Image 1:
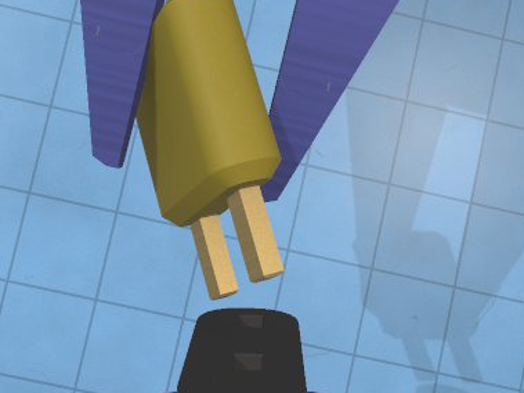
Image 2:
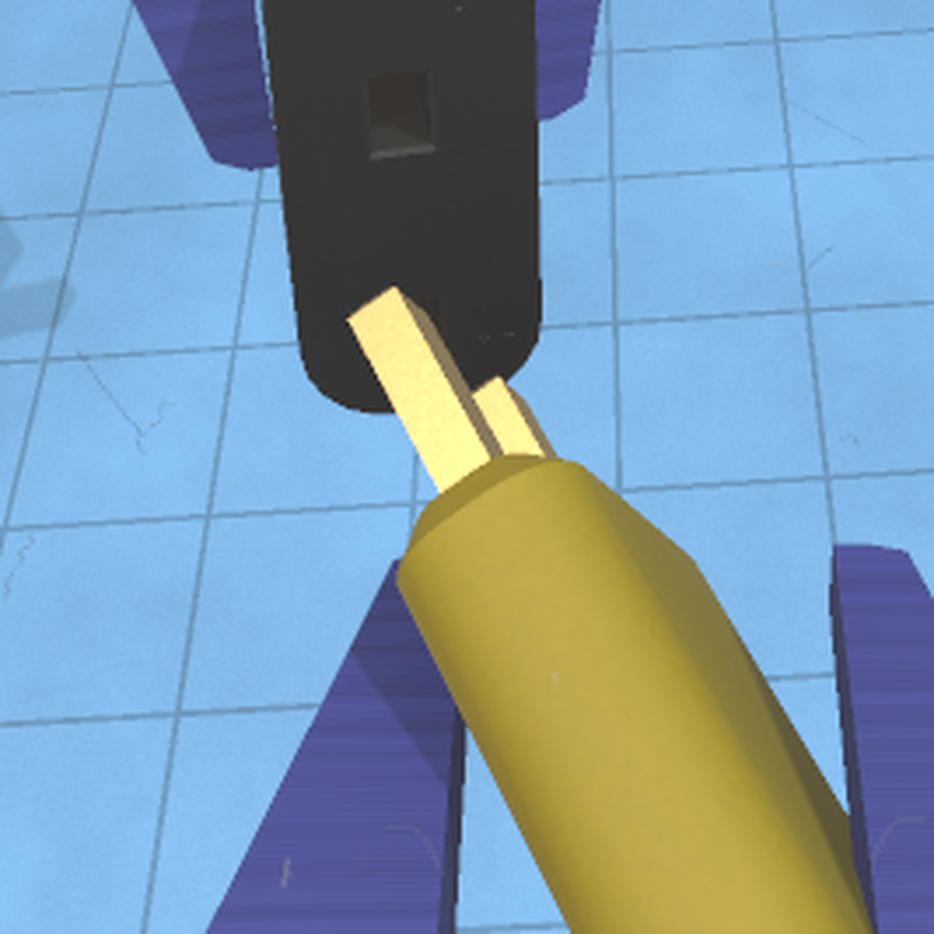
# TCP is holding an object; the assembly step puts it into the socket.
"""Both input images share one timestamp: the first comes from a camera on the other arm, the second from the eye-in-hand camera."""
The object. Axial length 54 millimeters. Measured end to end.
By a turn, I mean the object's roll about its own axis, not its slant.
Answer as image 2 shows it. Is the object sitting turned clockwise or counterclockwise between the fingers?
Counterclockwise
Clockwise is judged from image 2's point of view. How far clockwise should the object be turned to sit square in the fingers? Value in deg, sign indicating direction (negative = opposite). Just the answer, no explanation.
+18
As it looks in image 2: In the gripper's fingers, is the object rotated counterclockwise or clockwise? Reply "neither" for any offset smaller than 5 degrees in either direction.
Counterclockwise
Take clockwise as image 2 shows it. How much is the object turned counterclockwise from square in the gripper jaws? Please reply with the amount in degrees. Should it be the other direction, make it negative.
+18
